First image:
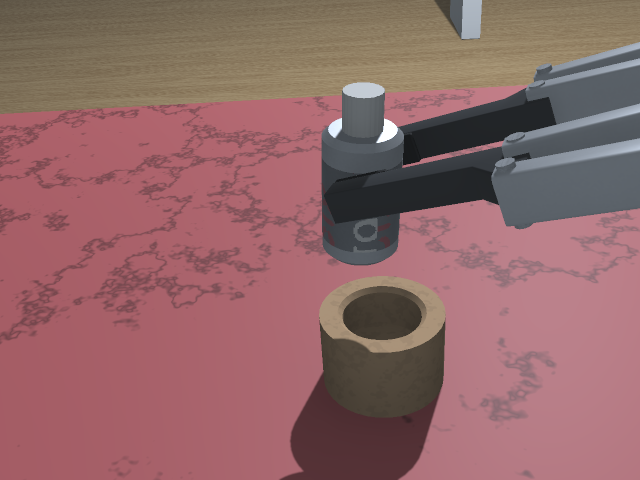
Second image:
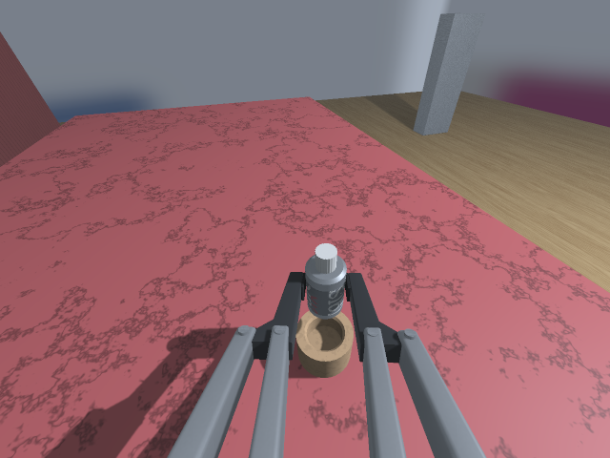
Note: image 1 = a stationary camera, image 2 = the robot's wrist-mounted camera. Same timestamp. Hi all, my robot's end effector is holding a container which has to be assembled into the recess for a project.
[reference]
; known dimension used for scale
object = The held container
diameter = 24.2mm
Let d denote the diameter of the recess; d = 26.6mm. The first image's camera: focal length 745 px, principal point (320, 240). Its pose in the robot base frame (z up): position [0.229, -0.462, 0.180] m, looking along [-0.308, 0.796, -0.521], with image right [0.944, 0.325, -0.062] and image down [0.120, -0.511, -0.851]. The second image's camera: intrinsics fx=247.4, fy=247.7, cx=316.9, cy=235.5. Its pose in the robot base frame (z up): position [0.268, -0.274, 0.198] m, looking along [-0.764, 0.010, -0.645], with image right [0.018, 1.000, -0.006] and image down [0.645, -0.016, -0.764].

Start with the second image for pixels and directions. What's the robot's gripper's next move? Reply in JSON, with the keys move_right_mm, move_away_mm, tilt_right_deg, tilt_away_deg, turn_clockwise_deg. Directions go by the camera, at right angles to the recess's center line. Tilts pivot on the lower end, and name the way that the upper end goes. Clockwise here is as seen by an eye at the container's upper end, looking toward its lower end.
{"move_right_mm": 0.2, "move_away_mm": -6.8, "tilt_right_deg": 0, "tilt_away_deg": 3, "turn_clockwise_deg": 0}
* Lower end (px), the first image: (360, 247)
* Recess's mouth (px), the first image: (381, 311)
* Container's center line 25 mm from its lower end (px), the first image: (361, 179)
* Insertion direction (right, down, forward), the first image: [0.06, 0.85, 0.52]
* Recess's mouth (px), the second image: (324, 331)
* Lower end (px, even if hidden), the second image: (325, 304)
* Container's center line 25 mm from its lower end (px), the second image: (325, 282)
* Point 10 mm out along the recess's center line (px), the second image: (324, 324)
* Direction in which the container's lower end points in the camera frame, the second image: [0.01, 0.73, 0.69]
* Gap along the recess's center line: 24.2 mm
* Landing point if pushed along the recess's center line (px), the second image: (324, 323)
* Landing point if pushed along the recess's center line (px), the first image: (362, 308)
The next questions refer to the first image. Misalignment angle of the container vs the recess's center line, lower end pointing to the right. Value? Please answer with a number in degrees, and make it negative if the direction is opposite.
-3
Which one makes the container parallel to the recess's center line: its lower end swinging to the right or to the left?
Right
